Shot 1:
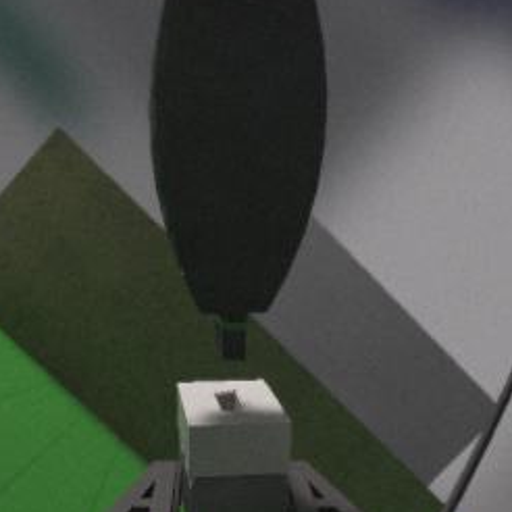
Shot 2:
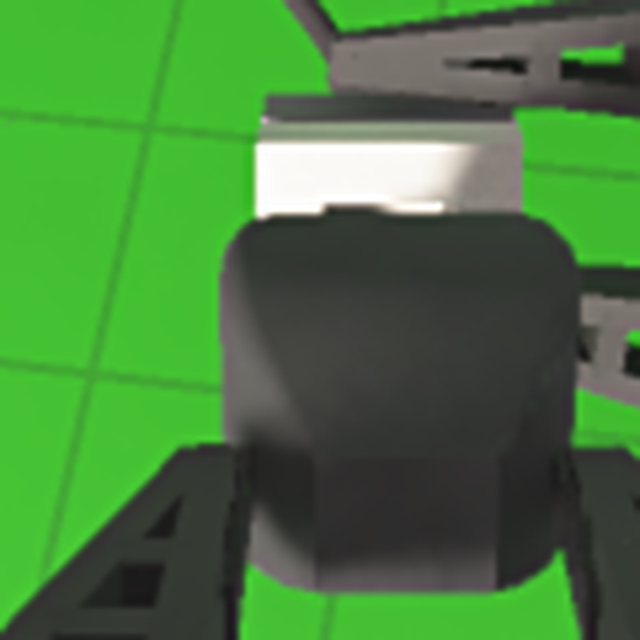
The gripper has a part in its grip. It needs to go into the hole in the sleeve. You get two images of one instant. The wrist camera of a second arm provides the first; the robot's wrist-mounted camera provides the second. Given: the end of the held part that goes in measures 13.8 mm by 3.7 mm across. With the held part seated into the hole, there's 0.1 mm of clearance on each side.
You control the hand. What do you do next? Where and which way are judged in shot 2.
It's lined up and straight, so slide it straight in.
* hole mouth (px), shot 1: (229, 400)
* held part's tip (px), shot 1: (229, 352)
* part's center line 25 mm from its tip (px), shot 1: (230, 200)
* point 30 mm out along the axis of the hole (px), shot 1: (230, 223)
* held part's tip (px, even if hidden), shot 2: (390, 248)
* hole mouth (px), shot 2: (389, 222)
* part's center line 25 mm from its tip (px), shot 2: (395, 335)
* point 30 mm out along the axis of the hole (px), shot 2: (395, 320)
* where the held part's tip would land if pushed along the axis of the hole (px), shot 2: (389, 223)
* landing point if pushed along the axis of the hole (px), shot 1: (229, 400)
